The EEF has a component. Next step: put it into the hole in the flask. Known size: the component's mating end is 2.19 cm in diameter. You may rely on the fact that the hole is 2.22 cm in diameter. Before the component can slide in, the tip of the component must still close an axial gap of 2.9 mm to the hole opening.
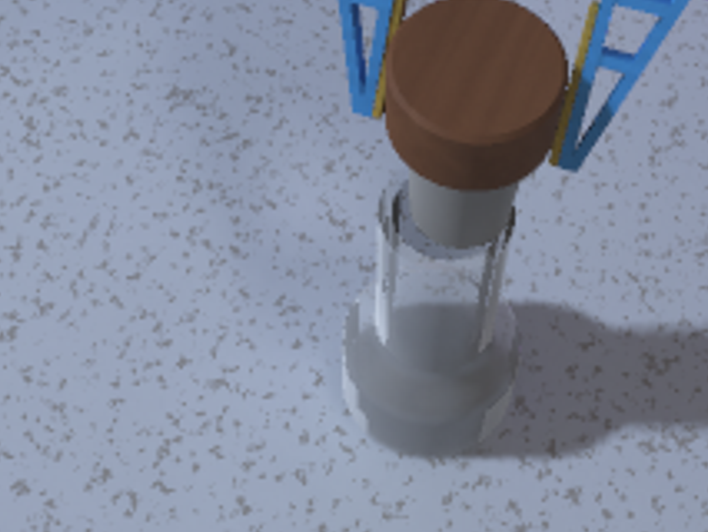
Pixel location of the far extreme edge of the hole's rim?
(452, 166)

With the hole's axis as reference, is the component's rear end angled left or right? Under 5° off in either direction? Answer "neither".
neither

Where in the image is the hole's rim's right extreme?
(502, 219)

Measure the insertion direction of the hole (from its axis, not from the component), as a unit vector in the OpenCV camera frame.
[-0.06, 0.50, 0.86]

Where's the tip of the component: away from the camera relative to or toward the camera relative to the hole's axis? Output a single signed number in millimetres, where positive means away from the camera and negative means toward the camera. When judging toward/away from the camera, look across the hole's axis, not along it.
0.5

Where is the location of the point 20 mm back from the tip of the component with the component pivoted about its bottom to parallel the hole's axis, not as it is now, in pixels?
(468, 145)

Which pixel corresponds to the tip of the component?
(460, 204)

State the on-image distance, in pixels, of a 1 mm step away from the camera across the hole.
4.2

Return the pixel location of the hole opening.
(447, 212)

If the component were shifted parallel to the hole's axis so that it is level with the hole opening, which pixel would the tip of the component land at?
(459, 211)

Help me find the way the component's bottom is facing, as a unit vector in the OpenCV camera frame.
[-0.05, 0.46, 0.88]

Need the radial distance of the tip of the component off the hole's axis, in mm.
2.5 mm
